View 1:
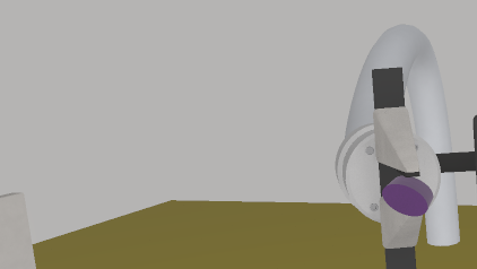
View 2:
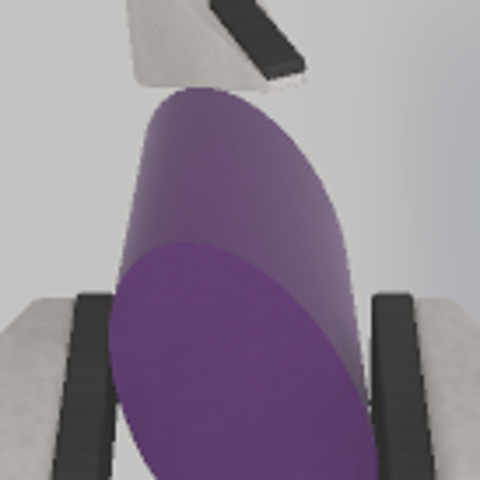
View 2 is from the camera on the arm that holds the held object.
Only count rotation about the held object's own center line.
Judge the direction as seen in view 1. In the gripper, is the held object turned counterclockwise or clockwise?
Clockwise
